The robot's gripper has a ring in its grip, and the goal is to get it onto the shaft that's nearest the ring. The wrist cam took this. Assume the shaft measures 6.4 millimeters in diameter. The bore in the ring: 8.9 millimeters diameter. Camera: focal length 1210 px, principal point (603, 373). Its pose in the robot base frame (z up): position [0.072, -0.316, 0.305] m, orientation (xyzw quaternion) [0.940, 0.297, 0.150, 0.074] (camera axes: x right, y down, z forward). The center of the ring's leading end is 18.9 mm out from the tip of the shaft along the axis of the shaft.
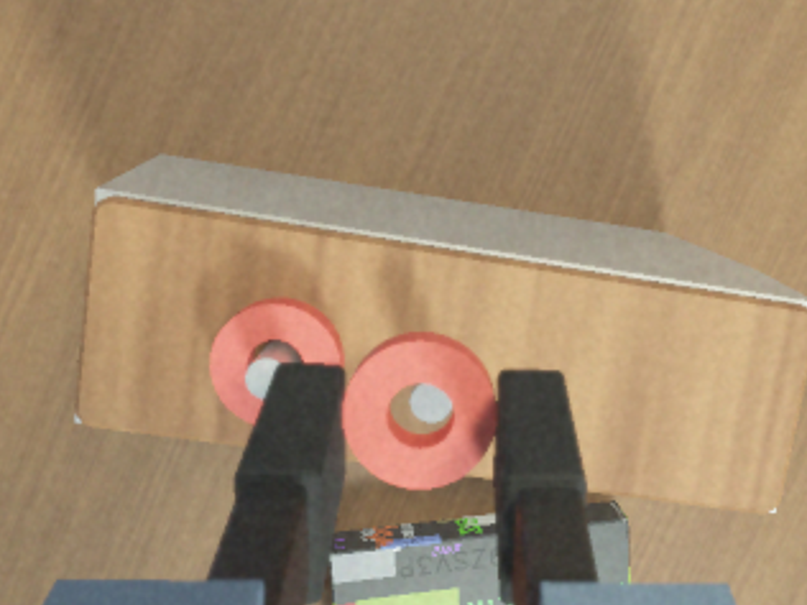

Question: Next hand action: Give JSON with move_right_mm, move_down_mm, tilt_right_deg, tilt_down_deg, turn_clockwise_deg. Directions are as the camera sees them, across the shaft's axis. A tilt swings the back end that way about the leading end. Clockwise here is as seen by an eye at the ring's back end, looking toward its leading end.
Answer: {"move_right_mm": 0.8, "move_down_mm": 4.5, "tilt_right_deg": 0, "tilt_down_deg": 0, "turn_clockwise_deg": 0}
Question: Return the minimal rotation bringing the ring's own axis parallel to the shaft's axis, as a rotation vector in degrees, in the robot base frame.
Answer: [0, 0, 0]
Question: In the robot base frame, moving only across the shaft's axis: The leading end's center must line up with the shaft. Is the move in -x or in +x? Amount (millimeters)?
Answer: +x, 3.3 mm
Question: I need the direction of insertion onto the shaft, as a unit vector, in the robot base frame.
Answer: [0.11, 0.05, -0.99]
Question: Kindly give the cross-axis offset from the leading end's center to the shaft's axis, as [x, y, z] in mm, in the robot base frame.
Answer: [3.3, -3.1, 0.2]
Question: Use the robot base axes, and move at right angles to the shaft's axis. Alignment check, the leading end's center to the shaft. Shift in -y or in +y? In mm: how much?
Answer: -y, 3.1 mm
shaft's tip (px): (431, 402)
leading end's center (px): (421, 402)
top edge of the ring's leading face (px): (419, 331)
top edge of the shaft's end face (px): (430, 381)
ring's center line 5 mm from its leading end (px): (421, 411)
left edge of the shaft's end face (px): (410, 402)
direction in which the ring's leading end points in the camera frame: [-0.12, -0.21, 0.97]
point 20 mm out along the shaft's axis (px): (428, 436)
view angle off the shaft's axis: 14 degrees
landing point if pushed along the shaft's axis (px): (425, 373)
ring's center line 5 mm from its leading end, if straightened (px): (421, 411)
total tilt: 0 degrees
